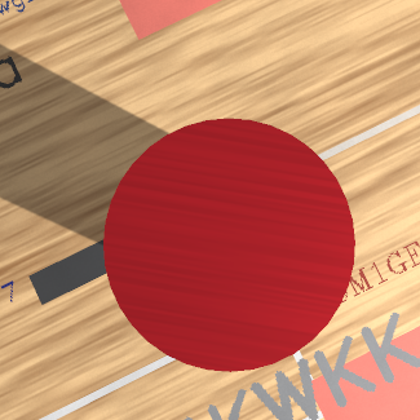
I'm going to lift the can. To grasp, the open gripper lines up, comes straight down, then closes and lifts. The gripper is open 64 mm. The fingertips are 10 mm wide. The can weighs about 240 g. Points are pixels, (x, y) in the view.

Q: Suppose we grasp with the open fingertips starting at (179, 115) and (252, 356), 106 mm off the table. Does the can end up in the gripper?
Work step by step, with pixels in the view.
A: Way in: clear.
The fingers overlap it by 28 mm from their tips.
Width at the pads: 52 mm
Once gripped, the pads press on it head-on.
Weight: about 240 g
Center of mass: (226, 236), 3 mm horizontally from the middle of where it's gripped
The pads can hold that.
Answer: Yes
